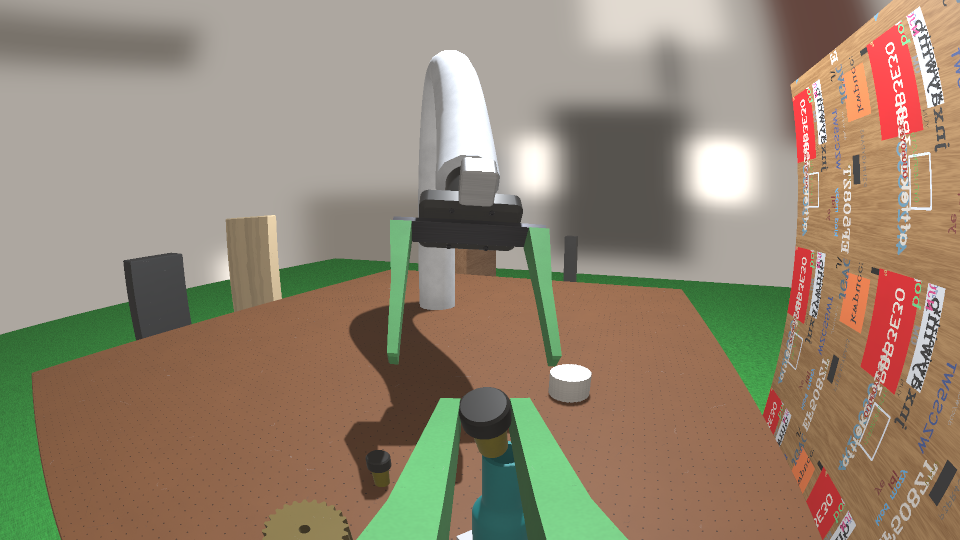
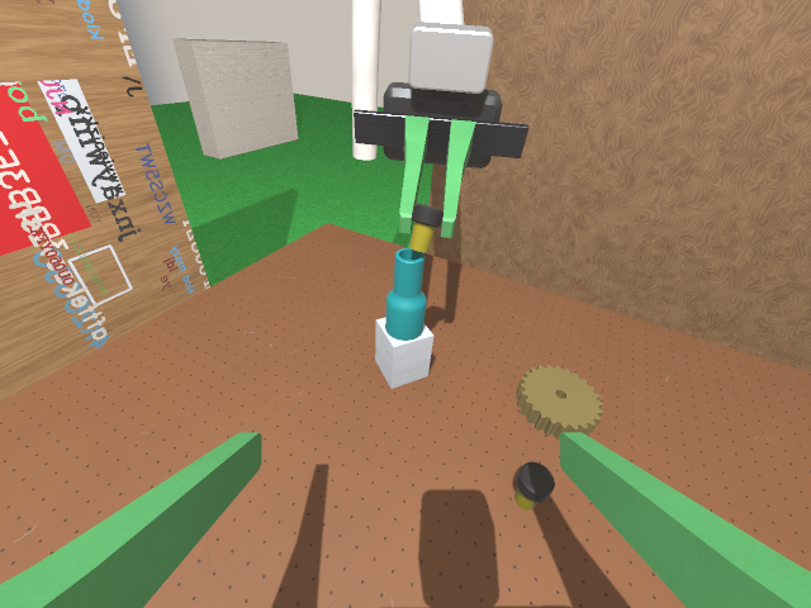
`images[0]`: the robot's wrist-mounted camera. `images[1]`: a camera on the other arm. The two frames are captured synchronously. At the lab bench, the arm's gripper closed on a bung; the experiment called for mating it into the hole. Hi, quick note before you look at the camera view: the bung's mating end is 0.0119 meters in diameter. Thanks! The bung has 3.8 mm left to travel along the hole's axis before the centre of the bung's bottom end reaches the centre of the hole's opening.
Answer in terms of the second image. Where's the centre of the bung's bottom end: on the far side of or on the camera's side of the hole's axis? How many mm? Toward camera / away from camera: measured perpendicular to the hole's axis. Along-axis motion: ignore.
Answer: camera's side, 0.2 mm
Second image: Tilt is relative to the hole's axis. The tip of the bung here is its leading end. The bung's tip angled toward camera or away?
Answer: toward
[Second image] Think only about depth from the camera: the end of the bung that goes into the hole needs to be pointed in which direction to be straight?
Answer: Away from the camera
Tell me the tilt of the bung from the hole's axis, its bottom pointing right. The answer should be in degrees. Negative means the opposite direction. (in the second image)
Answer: -10
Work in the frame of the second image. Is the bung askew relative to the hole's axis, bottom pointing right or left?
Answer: left
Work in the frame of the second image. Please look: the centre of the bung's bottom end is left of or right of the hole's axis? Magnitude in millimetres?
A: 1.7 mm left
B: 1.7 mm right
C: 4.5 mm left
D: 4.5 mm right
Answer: D
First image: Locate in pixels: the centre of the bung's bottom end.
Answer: [493, 445]
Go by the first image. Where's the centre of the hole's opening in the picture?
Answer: [505, 453]
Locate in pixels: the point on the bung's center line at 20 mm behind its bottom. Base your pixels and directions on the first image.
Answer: [485, 411]
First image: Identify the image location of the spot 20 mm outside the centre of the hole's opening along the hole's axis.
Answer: [507, 407]
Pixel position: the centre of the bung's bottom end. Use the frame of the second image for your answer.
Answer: [418, 249]
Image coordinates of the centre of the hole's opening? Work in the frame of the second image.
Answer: [410, 254]
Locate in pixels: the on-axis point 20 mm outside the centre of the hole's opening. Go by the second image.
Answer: [412, 221]
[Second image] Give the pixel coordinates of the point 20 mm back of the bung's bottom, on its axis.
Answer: [428, 214]
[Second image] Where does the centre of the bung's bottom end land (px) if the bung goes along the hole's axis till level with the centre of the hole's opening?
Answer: [418, 255]
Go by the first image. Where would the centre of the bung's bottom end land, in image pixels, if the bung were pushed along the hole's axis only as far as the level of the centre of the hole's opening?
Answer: [492, 453]
